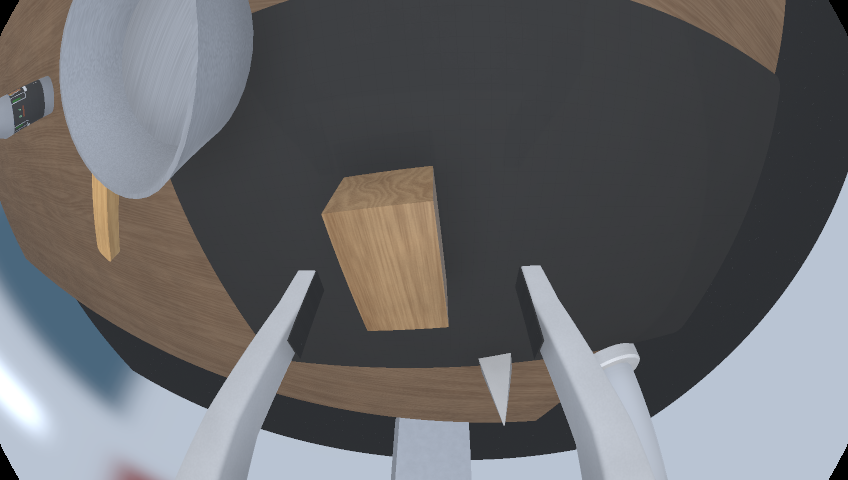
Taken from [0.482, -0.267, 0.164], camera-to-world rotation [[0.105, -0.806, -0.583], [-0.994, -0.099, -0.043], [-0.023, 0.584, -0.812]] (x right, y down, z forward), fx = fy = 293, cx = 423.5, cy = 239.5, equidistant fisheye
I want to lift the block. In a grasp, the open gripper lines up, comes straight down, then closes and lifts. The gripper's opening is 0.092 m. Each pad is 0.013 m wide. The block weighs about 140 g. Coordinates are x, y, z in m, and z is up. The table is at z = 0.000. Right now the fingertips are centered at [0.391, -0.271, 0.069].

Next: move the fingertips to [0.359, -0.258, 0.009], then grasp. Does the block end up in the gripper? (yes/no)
yes

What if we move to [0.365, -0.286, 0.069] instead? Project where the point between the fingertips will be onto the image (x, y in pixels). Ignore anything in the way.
[441, 318]

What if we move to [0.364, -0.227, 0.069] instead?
[328, 307]
